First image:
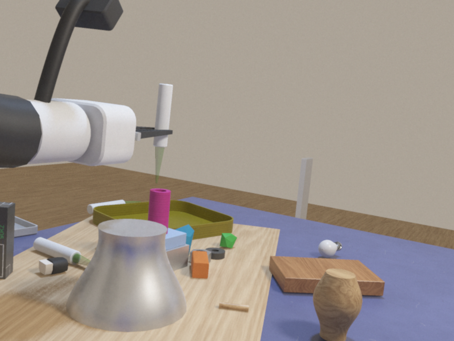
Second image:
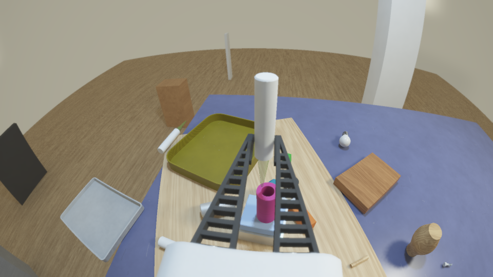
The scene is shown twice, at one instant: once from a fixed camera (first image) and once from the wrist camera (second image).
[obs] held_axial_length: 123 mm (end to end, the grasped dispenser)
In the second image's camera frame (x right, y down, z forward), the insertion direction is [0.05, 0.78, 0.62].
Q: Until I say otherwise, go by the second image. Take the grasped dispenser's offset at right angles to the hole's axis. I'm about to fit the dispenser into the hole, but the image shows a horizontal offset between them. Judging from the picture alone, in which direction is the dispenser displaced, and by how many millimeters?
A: Left, 7 mm.
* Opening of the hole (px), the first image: (160, 190)
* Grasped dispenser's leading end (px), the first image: (156, 183)
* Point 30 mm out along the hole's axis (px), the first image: (162, 166)
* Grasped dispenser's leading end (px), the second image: (261, 186)
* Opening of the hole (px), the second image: (267, 191)
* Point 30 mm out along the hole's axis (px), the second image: (268, 173)
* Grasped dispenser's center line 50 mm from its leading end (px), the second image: (263, 152)
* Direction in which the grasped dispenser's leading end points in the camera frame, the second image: [0.03, 0.79, 0.62]
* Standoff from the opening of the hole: 8 mm
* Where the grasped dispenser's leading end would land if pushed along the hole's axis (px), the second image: (261, 190)
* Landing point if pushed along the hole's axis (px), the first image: (155, 189)

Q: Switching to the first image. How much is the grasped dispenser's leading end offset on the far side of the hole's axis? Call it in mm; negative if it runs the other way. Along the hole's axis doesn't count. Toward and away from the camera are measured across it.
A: 4

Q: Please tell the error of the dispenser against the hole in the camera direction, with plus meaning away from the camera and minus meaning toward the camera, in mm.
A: +4 mm
